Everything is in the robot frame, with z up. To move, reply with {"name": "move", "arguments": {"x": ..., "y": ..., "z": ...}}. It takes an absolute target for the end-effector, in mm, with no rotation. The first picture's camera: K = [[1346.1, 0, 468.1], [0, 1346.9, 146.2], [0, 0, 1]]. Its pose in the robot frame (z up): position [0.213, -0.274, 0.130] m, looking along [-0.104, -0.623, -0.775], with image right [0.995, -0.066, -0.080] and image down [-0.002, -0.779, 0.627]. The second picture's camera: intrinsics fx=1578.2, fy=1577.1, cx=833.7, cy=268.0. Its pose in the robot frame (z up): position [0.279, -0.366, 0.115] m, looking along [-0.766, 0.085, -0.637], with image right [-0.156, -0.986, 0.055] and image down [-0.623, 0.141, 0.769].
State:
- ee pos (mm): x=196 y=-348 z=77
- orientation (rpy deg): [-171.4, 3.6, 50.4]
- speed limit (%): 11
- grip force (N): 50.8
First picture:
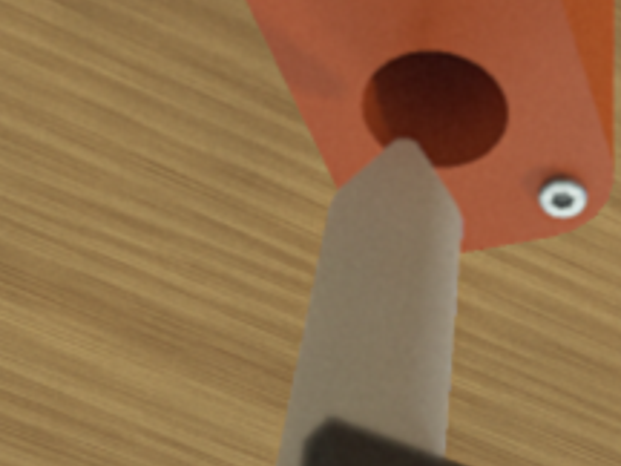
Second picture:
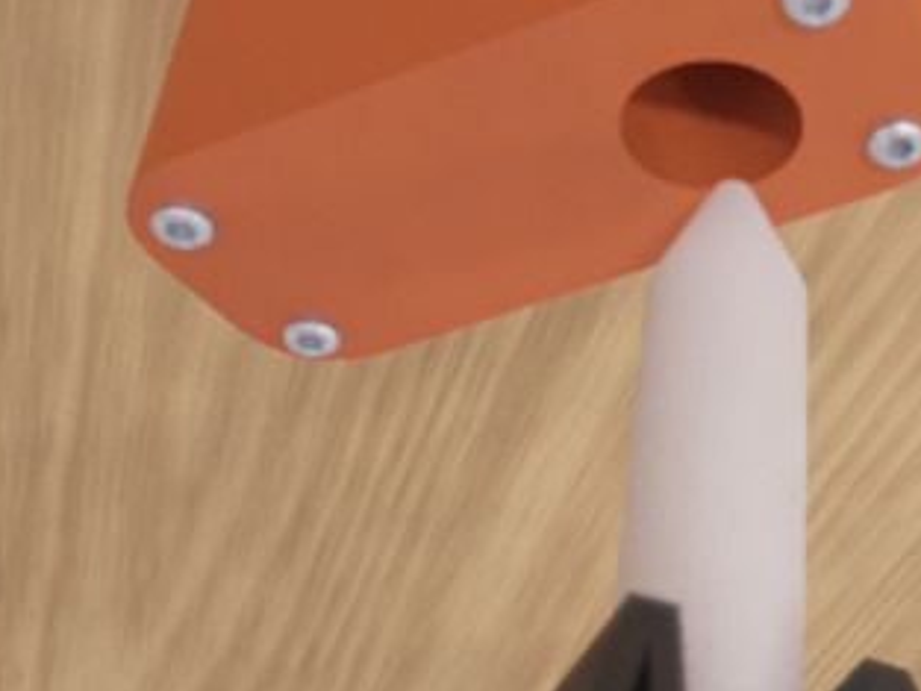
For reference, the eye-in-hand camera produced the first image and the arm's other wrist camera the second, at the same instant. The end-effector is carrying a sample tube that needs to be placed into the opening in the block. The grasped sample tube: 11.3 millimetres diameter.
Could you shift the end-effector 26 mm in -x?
{"name": "move", "arguments": {"x": 170, "y": -348, "z": 77}}
